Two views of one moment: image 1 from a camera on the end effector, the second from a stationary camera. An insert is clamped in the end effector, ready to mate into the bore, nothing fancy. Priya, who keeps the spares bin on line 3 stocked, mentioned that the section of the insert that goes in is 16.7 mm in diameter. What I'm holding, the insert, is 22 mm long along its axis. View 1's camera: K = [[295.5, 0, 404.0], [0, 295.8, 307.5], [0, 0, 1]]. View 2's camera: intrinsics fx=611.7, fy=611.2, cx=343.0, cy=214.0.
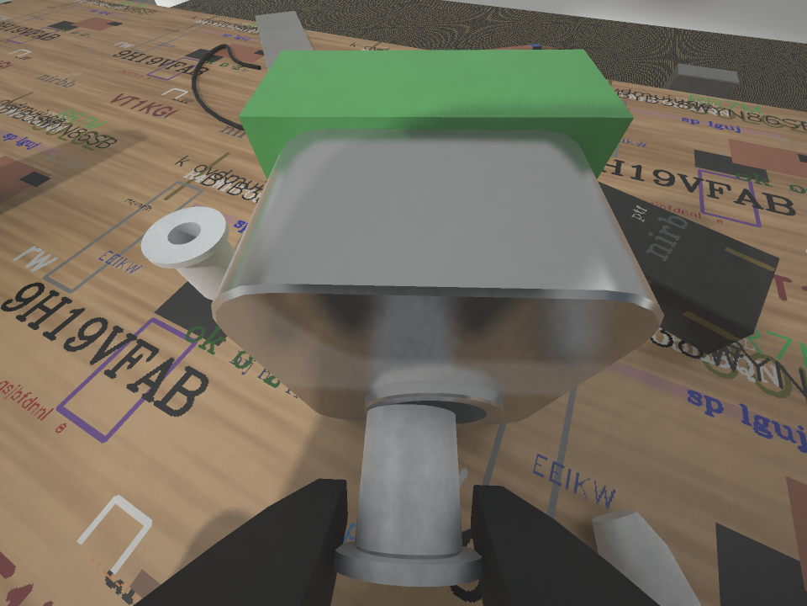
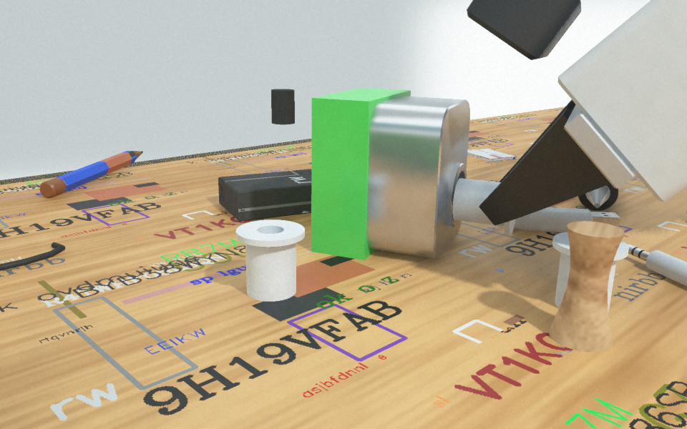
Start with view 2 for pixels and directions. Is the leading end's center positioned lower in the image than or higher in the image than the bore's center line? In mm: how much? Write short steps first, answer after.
Leading end at [457, 199], bore at [459, 195]
Gap along the axis ≈ 0.2 mm
Pushed straight in, it lands at [457, 199]
Its miss has a component of 4.1 px down in the image
Scale that way ≈ 2.51 px/mm
Offset = 4.1 / 2.51 = 1.6 mm
Answer: Lower, 1.6 mm
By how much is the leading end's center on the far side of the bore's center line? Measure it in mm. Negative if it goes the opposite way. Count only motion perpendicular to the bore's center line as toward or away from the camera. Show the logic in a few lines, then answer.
View 2: leading end at [457, 199], bore at [459, 195]
View 1: leading end at [411, 415], bore at [432, 414]
Let g be the gap along the axis, d the offset away from view 2's camera, and s the offset downward in view 2
s ≈ 1.6 mm
In view 2 it looks -0.6 mm out along the axis: 0.98 g + 0.19 d = -0.6
In view 1 it looks -4.1 mm across the axis (right is positive): 0.95 d - 0.32 s = -4.1
Solving: g = 0.1 mm, d = -3.8 mm
Answer: -3.8
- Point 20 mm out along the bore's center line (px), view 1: [434, 550]
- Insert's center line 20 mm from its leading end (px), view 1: [408, 549]
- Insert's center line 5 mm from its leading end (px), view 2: [470, 200]
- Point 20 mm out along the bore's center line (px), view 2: [510, 201]
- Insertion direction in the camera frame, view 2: [-0.92, -0.13, 0.37]
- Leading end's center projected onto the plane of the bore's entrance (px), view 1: [411, 414]
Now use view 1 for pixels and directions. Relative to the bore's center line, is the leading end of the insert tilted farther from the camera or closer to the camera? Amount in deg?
0°
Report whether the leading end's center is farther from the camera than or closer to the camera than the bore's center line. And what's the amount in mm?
Farther, 0.5 mm
